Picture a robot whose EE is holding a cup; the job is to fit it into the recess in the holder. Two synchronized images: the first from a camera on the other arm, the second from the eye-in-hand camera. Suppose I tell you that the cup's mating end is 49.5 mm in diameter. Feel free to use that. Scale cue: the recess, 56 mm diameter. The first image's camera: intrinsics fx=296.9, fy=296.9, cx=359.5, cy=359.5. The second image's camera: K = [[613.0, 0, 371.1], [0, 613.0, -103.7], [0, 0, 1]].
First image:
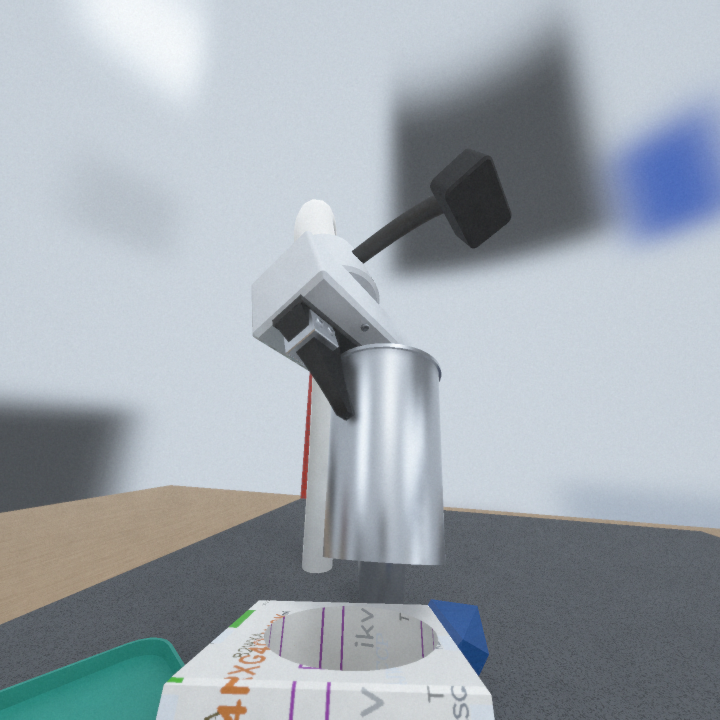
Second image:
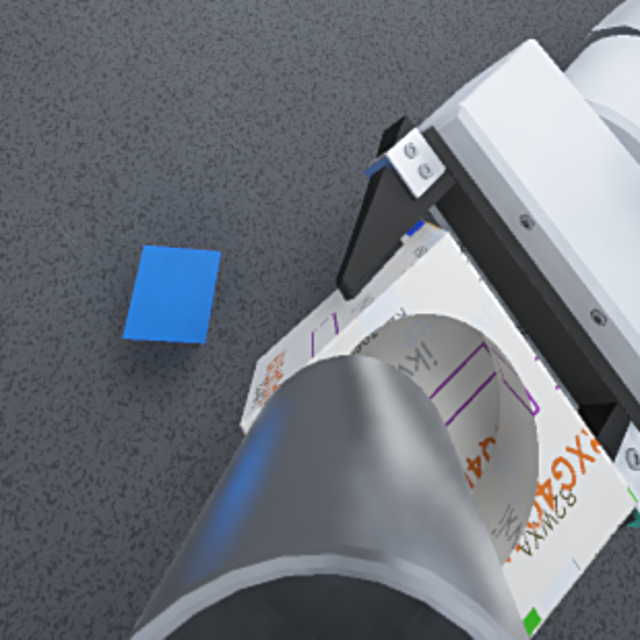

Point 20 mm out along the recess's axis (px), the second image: (444, 486)
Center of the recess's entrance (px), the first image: (351, 630)
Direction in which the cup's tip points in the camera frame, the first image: [-0.05, 0.84, -0.53]
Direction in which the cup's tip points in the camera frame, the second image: [0.00, 0.37, 0.93]
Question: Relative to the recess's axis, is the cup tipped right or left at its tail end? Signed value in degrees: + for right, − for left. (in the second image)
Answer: -6
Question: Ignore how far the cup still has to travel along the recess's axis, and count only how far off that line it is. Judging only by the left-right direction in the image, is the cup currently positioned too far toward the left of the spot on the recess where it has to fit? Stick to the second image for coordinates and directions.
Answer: Yes
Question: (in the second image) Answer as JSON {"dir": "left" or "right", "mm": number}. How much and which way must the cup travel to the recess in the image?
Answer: {"dir": "right", "mm": 20.2}
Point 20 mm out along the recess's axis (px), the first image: (353, 558)
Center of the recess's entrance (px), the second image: (428, 447)
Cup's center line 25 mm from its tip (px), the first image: (383, 493)
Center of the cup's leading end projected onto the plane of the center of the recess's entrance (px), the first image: (383, 615)
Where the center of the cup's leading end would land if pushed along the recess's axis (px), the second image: (344, 456)
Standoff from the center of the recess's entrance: 17.5 mm
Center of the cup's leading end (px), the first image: (383, 560)
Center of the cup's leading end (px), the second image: (348, 491)
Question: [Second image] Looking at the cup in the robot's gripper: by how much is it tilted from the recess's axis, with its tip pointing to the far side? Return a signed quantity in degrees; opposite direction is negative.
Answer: 0
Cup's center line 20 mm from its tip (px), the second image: (344, 547)
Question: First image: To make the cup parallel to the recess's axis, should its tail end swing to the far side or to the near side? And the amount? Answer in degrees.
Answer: 5° to the near side
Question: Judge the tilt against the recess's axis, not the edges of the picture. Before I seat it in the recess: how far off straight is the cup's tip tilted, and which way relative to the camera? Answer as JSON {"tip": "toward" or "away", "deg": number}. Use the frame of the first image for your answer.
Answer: {"tip": "toward", "deg": 5}
